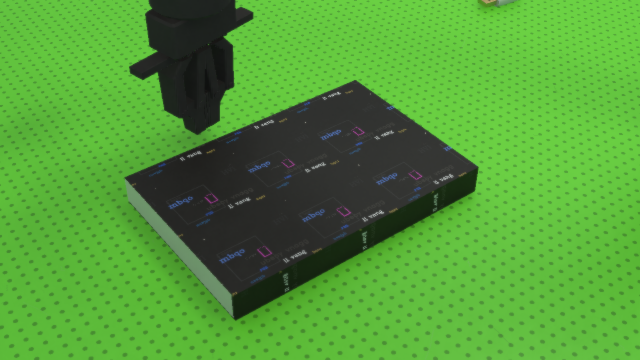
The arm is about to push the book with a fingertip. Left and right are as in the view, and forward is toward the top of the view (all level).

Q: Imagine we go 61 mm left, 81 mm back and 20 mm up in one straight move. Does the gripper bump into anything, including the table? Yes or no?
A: No
